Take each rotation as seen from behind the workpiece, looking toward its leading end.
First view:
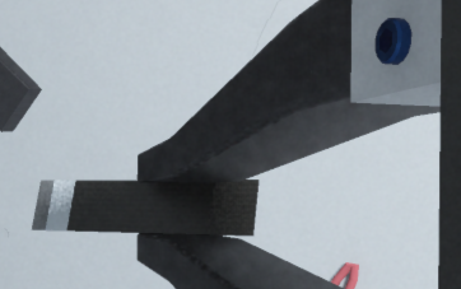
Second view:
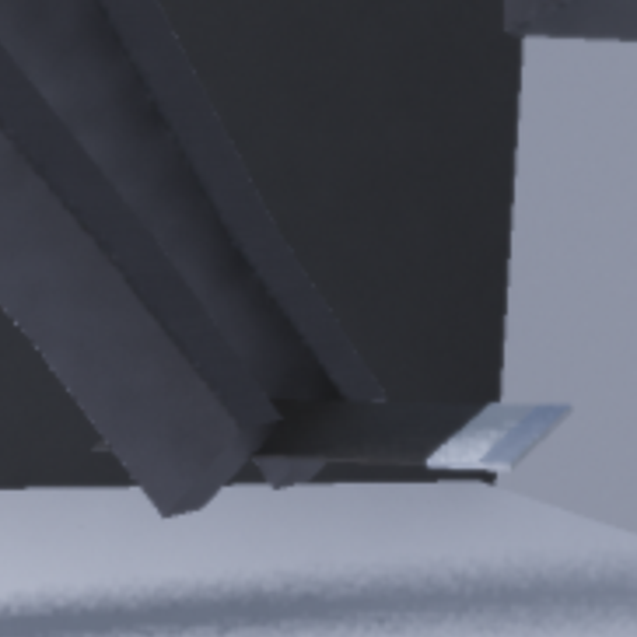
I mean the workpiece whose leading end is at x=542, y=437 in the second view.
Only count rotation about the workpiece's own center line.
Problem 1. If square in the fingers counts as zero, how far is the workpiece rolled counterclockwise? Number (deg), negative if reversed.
-19
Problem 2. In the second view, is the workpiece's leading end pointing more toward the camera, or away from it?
toward
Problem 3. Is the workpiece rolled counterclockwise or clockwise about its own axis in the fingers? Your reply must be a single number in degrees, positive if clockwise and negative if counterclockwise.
19
